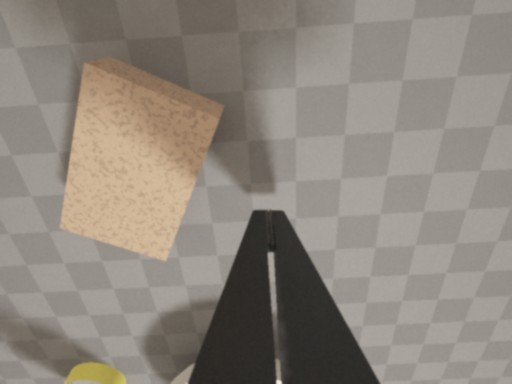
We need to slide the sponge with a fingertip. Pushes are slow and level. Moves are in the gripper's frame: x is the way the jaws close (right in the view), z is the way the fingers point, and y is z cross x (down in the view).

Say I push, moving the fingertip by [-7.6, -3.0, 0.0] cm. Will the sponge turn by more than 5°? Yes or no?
No
